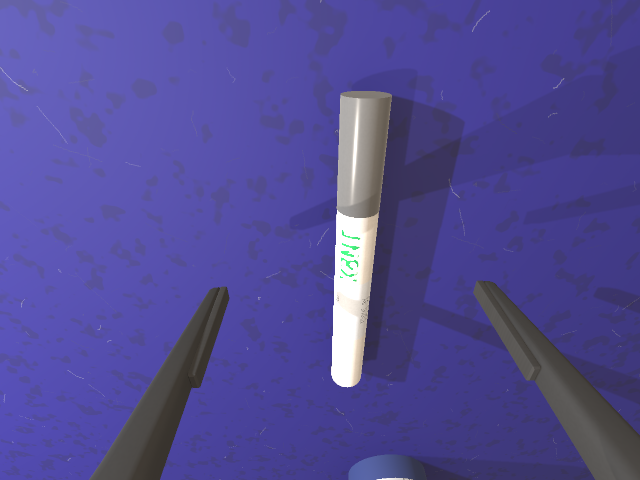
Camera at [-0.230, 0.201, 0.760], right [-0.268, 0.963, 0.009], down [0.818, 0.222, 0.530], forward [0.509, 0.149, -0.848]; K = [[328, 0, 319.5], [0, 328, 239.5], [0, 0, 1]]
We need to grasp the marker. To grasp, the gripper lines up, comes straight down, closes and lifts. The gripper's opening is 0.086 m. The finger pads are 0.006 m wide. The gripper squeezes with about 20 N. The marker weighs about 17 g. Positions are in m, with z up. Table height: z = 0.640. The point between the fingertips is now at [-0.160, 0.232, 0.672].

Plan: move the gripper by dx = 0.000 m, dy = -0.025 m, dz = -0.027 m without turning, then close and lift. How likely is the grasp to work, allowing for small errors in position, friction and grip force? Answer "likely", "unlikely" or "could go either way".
likely

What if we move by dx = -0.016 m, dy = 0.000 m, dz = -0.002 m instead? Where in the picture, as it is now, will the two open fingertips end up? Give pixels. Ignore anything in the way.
[236, 251] and [496, 244]

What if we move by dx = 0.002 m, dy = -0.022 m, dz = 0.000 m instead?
[164, 283] and [414, 277]

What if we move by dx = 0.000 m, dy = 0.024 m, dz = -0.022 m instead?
[298, 269] and [505, 264]

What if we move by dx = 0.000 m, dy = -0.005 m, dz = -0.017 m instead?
[225, 261] and [444, 255]
